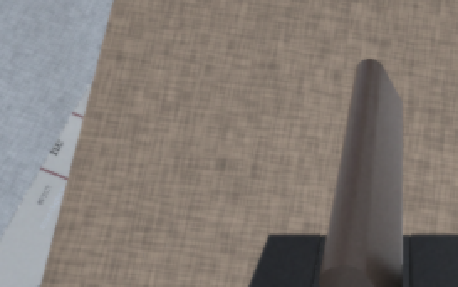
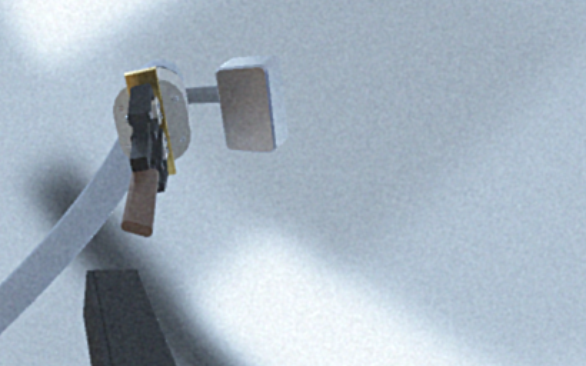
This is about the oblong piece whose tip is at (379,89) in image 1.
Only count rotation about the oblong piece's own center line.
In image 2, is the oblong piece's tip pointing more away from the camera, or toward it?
Toward
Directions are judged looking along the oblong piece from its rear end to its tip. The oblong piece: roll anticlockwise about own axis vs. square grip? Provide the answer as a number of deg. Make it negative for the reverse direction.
+26
